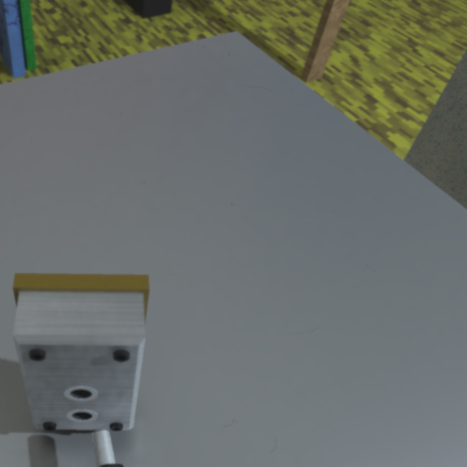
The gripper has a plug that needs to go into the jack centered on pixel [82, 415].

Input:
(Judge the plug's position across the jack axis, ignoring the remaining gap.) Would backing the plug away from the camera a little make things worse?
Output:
Yes
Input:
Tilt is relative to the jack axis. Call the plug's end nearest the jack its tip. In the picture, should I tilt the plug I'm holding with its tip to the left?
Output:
No
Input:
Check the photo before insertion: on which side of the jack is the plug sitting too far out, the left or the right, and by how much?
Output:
The right, 5 mm
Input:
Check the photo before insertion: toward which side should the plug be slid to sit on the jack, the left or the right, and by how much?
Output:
The left, 5 mm
